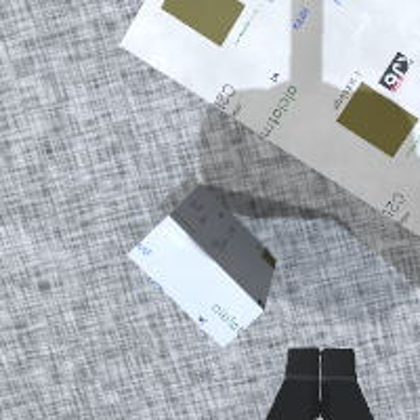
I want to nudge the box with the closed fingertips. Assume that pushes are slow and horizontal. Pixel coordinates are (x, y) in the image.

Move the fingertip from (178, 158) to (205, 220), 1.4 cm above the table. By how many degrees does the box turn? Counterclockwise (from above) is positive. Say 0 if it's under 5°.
0
